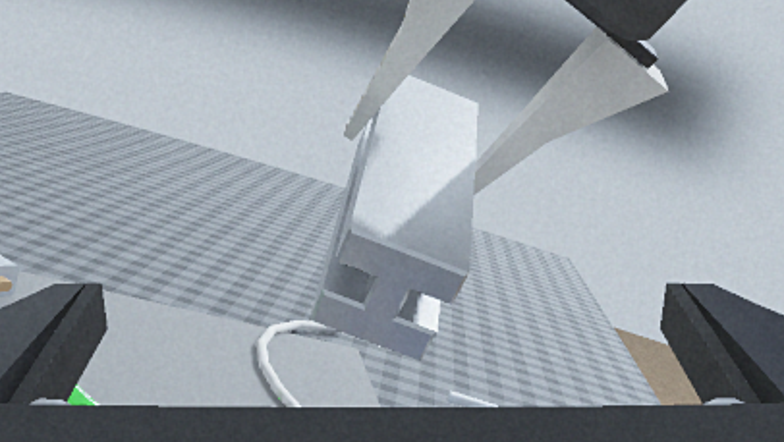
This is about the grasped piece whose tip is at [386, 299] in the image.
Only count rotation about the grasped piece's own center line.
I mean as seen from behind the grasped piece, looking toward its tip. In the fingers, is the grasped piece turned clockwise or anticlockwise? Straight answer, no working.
Clockwise
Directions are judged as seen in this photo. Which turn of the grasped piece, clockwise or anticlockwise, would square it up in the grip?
Clockwise
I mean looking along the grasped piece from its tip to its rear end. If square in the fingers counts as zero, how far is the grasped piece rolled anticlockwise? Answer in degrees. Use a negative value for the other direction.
15
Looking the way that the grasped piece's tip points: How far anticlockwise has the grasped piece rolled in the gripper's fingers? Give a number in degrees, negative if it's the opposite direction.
-15
